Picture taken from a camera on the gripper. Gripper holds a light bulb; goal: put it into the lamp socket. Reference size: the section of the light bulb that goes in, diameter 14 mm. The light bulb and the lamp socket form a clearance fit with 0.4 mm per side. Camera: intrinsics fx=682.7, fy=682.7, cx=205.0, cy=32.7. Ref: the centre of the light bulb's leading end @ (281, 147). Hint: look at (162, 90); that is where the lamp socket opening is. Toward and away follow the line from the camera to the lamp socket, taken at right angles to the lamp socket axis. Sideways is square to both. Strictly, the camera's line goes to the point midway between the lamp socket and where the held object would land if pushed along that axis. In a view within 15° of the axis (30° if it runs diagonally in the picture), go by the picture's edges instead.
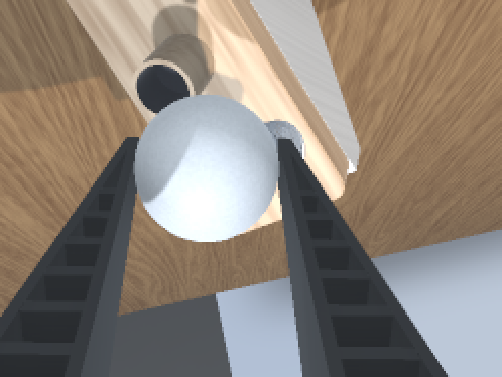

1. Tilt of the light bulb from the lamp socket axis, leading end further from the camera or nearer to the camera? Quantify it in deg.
8 degrees further
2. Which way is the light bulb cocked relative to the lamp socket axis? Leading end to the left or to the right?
right
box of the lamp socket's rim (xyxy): [136, 64, 189, 115]
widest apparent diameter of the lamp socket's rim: 57 px
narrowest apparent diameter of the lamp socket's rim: 47 px
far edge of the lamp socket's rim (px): (151, 111)
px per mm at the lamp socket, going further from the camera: 3.3
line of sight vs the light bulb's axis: 30 degrees
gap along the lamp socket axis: 5.4 mm
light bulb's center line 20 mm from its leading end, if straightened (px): (264, 193)
